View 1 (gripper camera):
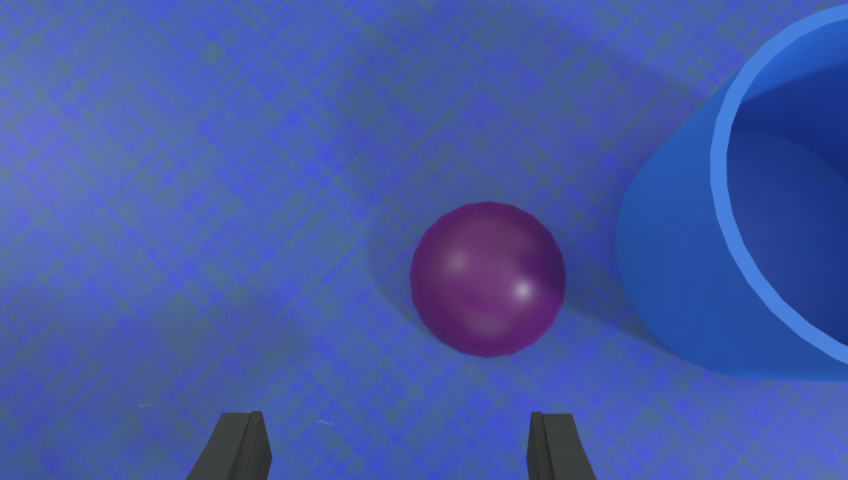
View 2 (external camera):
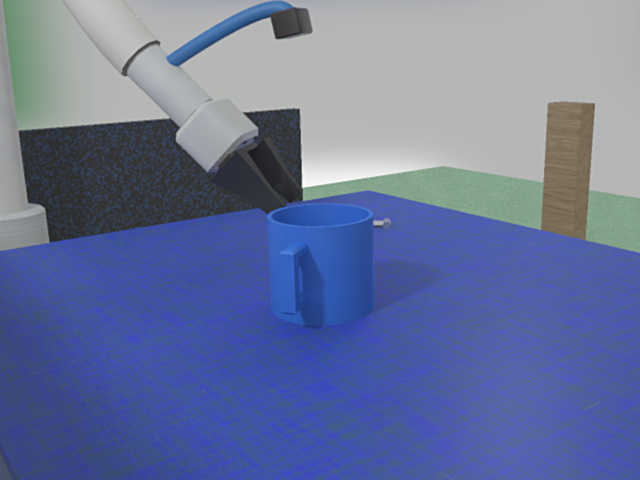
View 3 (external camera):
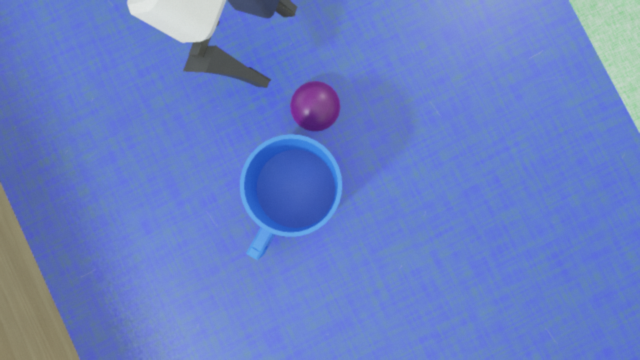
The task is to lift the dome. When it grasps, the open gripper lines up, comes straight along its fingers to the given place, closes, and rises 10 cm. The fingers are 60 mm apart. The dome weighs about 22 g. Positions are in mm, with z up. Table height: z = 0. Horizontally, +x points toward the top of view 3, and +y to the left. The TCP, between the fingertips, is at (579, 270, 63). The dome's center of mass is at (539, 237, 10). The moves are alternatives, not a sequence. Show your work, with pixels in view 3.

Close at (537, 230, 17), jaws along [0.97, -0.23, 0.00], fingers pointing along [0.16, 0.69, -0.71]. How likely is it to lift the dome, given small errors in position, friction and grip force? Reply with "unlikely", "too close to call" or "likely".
Open fingertips: (314, 134) and (328, 76)
Their height above the table: 17 mm
Way in: clear.
The fingers overlap it by 9 mm from their tips.
They meet a corner or a slope.
That's too steep for friction to hold.
Answer: unlikely

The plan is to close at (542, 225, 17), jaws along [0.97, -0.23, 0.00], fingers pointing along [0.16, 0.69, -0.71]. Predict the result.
Open fingertips: (319, 129) and (333, 71)
Their height above the table: 17 mm
Way in: clear.
The fingers overlap it by 6 mm from their tips.
They meet a corner or a slope.
That's too steep for friction to hold.
Answer: It slips out as the fingers close.
